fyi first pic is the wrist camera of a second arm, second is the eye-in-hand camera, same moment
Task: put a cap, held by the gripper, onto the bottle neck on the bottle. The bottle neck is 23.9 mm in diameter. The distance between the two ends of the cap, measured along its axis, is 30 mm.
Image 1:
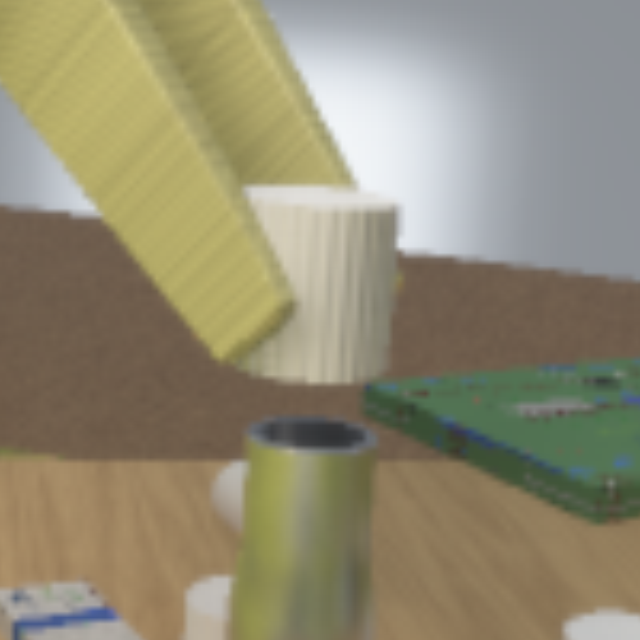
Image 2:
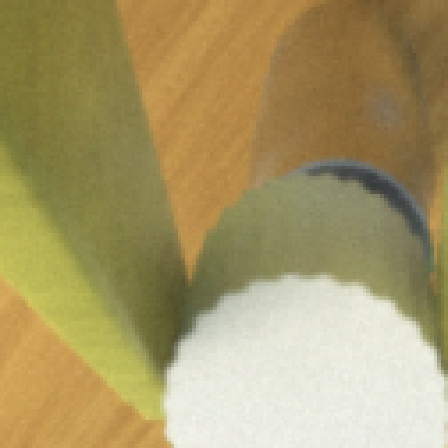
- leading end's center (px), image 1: (307, 363)
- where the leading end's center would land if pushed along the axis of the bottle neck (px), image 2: (316, 263)
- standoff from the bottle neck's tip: 13.6 mm
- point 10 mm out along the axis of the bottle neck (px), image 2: (338, 294)
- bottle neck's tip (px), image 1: (312, 433)
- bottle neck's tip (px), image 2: (339, 265)
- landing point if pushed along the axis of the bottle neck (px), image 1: (302, 436)
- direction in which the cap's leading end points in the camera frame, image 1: [-0.08, 0.97, 0.25]
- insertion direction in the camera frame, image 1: [-0.07, 0.97, 0.25]
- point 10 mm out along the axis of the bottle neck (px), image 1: (316, 380)
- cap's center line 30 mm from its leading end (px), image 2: (308, 422)
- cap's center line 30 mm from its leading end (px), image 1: (320, 196)

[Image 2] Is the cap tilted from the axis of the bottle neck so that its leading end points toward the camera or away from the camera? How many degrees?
0 degrees
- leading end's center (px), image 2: (313, 304)

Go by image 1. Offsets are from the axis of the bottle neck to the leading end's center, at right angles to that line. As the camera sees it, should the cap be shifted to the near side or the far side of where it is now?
the far side

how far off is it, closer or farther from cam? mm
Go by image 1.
closer, 2.3 mm
